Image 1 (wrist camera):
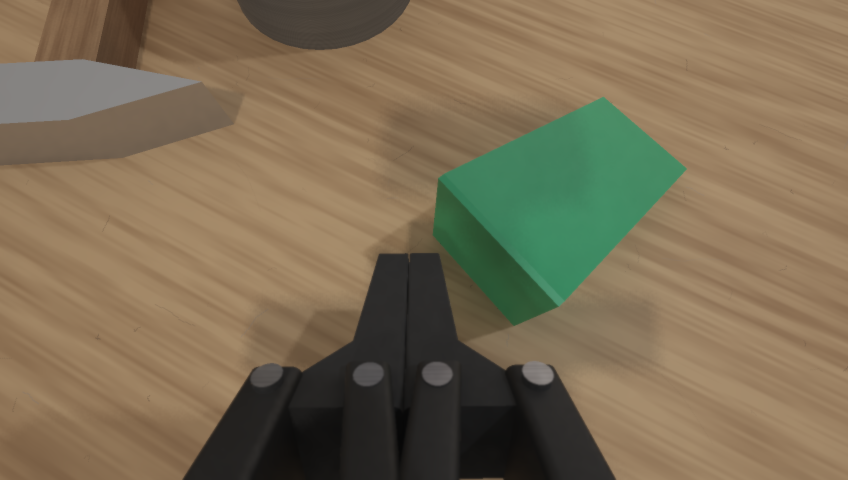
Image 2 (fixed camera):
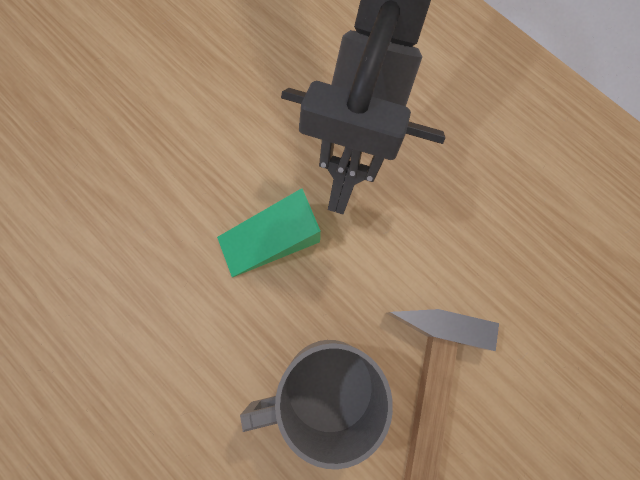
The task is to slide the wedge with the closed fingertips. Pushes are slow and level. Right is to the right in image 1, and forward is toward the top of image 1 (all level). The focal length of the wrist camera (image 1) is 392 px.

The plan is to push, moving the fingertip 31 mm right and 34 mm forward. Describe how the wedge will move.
It slides, and turns clockwise by about 20° (seen from above).

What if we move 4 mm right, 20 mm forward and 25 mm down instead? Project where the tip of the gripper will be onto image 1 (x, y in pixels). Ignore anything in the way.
[424, 240]

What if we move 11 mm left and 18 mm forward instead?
[369, 217]

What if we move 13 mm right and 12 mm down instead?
[456, 292]

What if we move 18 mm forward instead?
[409, 218]

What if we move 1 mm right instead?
[413, 284]
